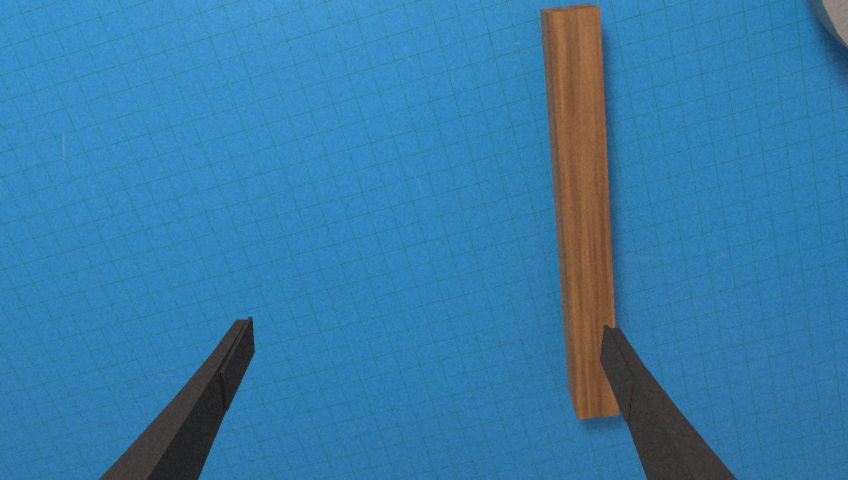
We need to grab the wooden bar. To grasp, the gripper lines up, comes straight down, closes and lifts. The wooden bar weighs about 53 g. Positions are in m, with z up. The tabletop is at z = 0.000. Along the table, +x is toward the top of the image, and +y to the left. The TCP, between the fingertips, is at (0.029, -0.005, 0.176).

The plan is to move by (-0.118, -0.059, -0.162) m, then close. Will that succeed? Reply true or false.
true

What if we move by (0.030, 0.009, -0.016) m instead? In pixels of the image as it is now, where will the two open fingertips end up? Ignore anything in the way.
(219, 183) and (558, 191)

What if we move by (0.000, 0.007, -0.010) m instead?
(234, 313) and (562, 321)
